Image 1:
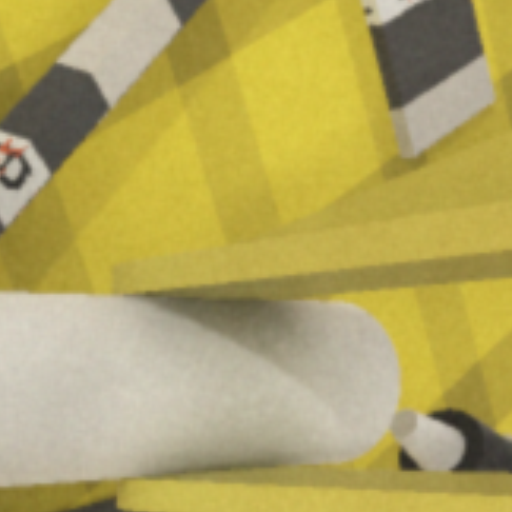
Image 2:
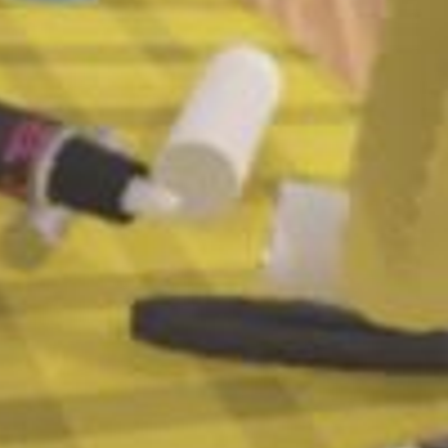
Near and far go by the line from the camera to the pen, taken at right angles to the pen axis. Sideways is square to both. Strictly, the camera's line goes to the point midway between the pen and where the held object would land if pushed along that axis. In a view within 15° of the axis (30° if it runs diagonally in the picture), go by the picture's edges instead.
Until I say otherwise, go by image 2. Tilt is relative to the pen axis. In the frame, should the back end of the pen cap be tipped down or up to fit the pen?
down
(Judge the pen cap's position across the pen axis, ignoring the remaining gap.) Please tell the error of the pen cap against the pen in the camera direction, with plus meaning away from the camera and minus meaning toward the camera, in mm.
+0.9 mm
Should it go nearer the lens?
Yes
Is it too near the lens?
No
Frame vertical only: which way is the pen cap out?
Toward the top
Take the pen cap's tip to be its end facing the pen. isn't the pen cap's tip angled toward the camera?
yes
